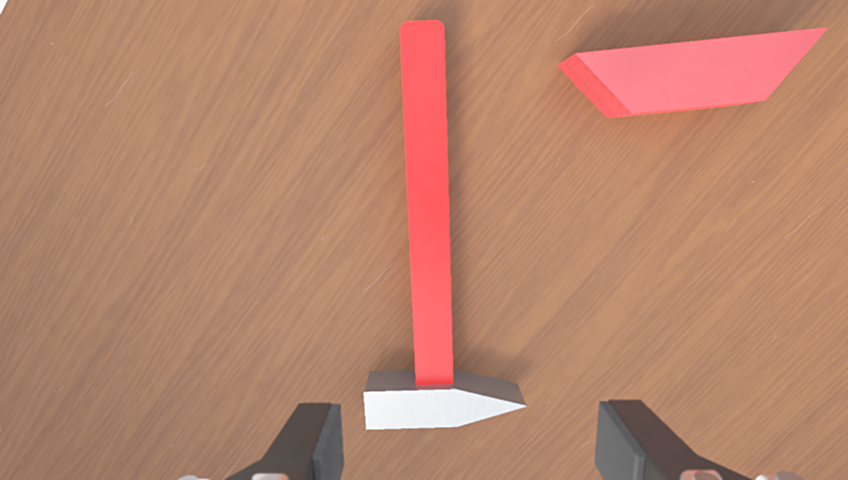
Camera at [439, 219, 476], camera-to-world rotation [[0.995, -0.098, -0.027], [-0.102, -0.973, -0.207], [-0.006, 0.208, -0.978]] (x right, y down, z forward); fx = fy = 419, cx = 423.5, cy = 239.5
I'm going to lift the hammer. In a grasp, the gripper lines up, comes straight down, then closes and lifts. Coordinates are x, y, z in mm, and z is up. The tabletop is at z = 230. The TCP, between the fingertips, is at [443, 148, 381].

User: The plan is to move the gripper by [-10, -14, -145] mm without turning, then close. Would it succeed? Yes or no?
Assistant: Yes

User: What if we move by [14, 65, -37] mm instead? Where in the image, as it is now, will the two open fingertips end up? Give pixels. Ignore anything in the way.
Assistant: [380, 167] and [590, 164]

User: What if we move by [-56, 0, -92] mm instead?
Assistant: [265, 316] and [401, 314]
